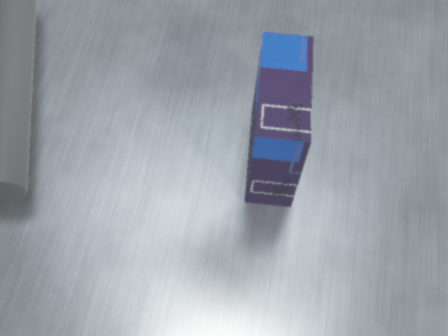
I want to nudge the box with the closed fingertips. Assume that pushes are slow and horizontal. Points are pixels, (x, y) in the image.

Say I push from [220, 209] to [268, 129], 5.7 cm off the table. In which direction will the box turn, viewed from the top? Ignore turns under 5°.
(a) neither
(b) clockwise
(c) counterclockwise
a
